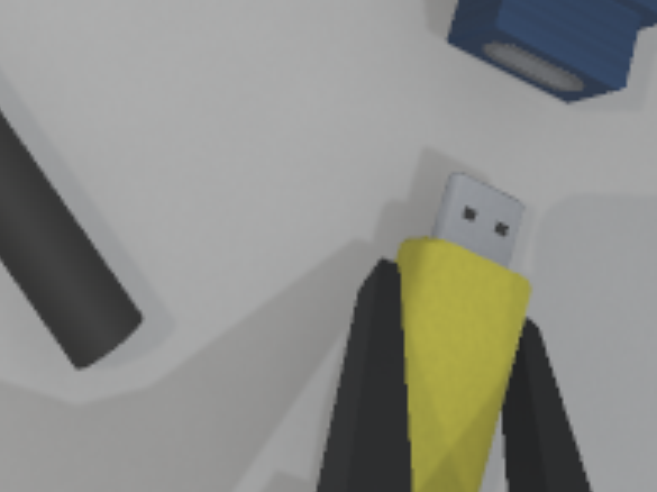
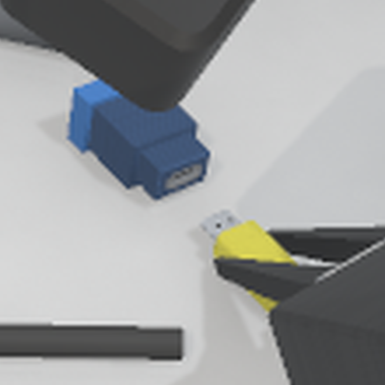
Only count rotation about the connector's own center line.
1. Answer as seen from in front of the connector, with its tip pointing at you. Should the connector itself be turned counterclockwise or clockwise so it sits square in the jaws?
clockwise
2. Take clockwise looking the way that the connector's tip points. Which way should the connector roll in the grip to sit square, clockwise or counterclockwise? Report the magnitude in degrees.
7.5° counterclockwise
